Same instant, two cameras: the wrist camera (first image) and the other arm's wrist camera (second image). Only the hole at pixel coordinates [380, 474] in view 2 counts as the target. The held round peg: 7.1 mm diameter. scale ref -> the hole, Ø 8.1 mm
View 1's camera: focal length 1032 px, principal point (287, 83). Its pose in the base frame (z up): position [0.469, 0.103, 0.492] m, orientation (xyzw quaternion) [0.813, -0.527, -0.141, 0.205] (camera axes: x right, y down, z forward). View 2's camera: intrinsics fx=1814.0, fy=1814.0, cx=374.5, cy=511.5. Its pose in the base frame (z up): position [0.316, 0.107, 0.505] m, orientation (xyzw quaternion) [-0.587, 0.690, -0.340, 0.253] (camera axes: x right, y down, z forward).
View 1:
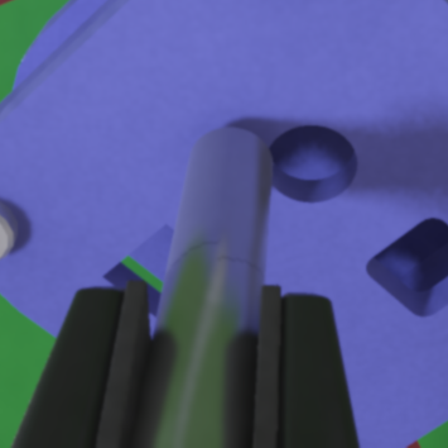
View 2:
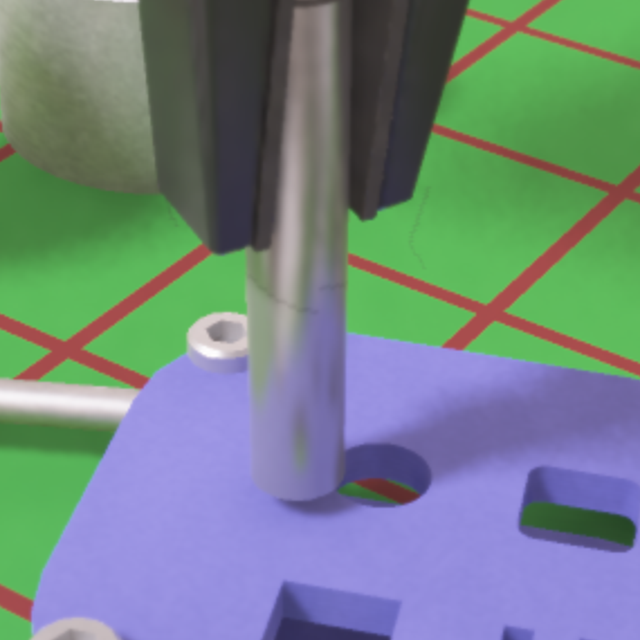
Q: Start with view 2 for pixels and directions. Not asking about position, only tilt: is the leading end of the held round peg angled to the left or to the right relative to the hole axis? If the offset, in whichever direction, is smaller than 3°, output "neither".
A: neither

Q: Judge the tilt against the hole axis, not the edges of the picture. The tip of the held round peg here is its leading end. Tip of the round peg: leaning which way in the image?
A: Right

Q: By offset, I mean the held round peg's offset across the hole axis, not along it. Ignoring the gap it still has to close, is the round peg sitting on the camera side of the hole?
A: Yes

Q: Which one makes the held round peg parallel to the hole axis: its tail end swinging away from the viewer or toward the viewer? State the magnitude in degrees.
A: Toward, 1.5°

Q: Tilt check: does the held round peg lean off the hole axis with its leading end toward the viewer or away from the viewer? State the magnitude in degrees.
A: Toward, 1.5°

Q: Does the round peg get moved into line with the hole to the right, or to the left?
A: right

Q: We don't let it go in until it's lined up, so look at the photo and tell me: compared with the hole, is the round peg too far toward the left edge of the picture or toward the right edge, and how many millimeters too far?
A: Toward the left edge, 6.4 mm
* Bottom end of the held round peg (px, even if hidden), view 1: (231, 161)
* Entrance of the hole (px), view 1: (311, 164)
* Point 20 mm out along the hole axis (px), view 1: (312, 322)
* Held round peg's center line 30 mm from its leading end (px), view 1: (195, 424)
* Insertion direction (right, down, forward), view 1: [0.01, -0.48, 0.88]
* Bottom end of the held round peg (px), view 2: (297, 476)
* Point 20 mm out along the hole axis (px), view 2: (395, 254)
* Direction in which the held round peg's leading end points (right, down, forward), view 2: [-0.02, 0.78, 0.62]
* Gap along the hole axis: 1.7 mm
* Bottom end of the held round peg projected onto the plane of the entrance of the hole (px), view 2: (297, 493)
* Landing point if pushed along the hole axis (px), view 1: (232, 150)

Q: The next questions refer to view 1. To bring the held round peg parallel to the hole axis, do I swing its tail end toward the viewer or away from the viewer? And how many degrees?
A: Away, 2.0°
